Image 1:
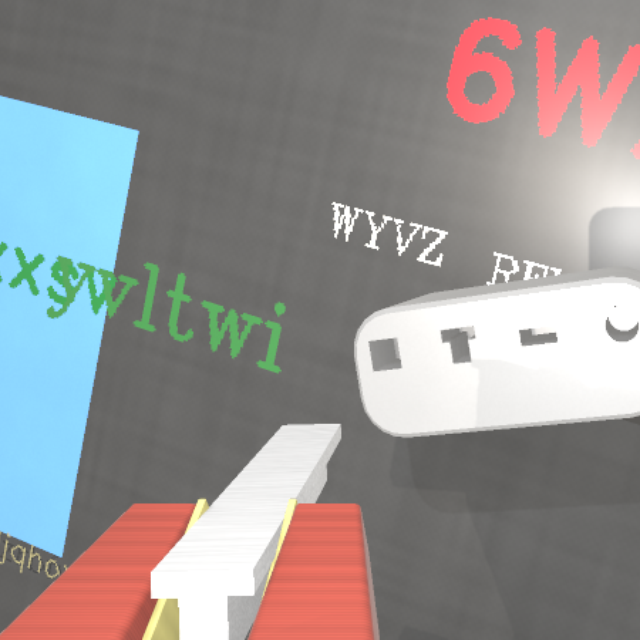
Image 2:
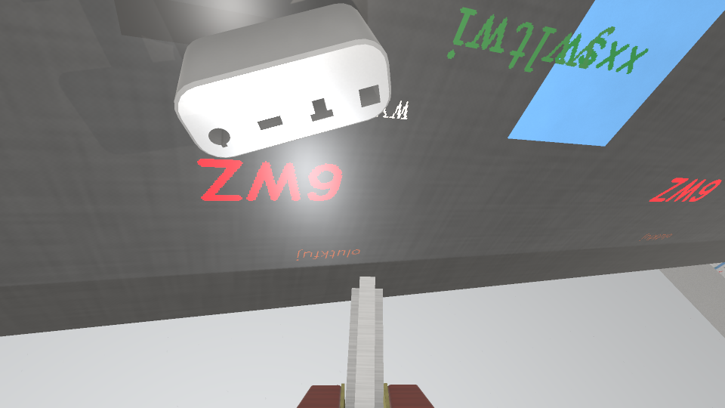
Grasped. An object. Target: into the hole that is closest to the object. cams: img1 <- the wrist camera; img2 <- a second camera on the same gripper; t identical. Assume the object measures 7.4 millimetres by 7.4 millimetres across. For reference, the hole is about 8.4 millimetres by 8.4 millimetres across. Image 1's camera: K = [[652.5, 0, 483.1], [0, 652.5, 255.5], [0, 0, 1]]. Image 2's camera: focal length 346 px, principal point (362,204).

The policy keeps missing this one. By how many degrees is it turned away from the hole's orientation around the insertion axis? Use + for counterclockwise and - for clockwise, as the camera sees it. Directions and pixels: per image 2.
-8.3°
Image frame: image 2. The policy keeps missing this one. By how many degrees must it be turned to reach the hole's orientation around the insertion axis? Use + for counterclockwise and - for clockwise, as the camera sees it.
8.3°
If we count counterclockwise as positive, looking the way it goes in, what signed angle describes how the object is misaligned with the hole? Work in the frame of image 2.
-8.3°
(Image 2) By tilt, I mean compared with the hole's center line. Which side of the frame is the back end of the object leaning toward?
Left
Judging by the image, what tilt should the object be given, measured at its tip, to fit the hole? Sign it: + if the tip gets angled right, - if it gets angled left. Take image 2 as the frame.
-15.7°
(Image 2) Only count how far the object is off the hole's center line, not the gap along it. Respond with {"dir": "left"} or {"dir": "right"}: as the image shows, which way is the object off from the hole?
{"dir": "left"}
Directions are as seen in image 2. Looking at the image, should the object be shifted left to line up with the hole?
No
